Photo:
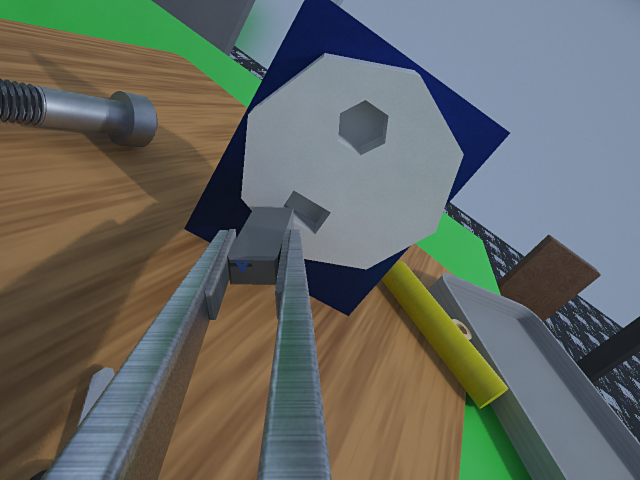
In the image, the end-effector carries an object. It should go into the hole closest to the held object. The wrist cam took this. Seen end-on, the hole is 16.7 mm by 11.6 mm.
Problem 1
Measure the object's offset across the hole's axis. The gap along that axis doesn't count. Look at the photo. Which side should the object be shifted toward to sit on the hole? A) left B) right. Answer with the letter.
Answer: B
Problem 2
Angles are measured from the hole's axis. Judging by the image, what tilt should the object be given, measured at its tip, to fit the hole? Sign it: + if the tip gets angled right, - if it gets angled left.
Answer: -2°
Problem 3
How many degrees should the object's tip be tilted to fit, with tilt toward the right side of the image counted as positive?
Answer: -2°
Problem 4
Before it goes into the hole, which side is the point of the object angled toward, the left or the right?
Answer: It's angled toward the right.
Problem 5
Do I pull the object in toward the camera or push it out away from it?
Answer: Pull it in toward the camera, 3.4 mm.
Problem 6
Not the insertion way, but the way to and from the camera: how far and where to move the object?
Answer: 3.4 mm closer to the camera
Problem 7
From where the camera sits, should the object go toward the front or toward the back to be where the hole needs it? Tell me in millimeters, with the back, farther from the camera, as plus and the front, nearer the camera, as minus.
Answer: -3.4 mm
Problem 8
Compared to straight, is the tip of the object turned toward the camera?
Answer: No
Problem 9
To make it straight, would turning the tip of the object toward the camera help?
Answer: Yes
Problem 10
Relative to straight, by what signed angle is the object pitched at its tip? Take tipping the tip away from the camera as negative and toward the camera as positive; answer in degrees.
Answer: -5°
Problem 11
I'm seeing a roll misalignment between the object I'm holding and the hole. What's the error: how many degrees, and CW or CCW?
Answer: 33° CCW
